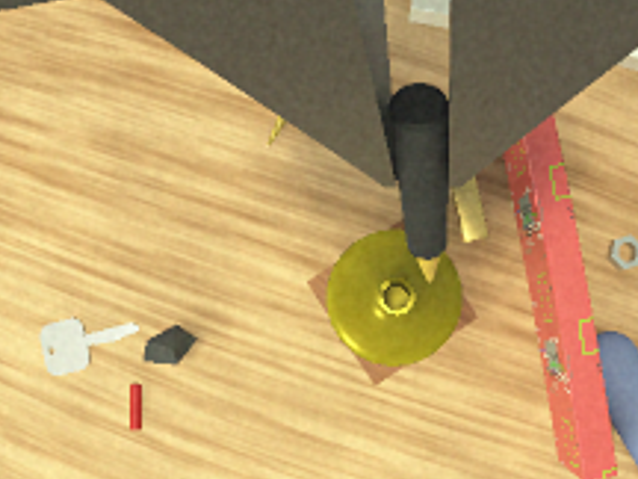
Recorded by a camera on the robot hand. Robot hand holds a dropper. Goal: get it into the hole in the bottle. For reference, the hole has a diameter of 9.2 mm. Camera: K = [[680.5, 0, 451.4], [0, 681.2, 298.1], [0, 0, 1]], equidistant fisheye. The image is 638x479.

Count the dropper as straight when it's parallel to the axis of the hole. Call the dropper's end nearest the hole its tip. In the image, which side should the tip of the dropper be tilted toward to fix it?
Left

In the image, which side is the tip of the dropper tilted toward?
Right

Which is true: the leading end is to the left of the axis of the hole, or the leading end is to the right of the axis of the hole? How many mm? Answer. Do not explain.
Right, 10 mm

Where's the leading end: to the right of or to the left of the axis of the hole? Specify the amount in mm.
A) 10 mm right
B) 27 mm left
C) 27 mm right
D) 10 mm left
A

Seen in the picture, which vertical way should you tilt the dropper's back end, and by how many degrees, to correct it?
Down, 16°

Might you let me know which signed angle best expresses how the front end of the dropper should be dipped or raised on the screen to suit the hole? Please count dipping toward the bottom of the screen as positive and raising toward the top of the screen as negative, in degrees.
-16°

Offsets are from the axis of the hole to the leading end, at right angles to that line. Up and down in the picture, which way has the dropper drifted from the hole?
Up

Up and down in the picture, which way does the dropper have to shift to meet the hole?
Down

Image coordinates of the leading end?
(429, 279)

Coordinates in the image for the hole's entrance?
(396, 295)

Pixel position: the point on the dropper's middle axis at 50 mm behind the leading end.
(425, 210)

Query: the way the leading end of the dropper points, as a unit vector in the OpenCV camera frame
[-0.01, 0.30, 0.95]

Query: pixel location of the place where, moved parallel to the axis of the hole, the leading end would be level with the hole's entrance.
(425, 282)
